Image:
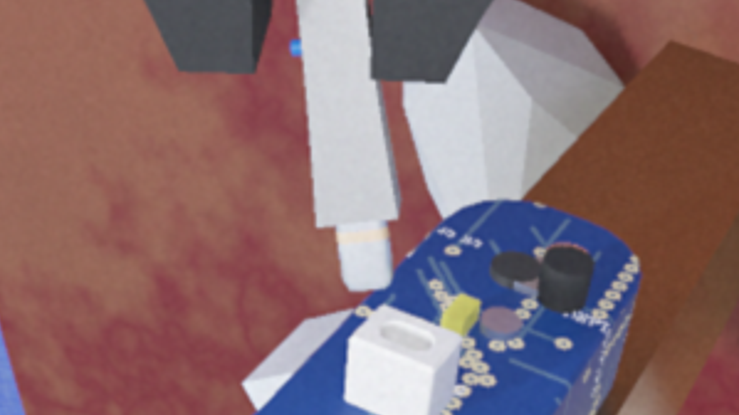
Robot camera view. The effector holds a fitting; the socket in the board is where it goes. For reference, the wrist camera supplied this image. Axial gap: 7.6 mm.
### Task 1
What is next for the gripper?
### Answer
Swing the fitting's back end 13° right and 18° towards the camera, pivoting on its tip. Turn it 25° clockwise, as seen from its back end. Move the fitting 4.0 mm right and 3.1 mm away from the camera. Then slide it straight in.
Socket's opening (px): (406, 335)
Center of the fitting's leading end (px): (369, 286)
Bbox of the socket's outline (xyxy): [381, 321, 432, 349]
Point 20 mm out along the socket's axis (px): (429, 156)
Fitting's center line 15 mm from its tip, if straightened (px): (384, 142)
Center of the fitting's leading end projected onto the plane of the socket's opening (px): (363, 351)
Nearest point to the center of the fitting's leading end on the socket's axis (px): (414, 271)
